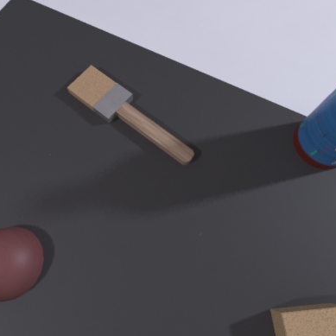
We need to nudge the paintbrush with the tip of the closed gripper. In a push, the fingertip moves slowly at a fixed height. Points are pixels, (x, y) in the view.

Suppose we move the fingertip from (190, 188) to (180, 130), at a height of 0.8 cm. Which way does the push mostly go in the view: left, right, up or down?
up

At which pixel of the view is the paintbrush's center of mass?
(121, 109)

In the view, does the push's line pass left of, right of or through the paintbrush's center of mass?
Right of it

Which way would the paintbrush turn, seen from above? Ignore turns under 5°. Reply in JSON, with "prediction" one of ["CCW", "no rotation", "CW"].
{"prediction": "CCW"}
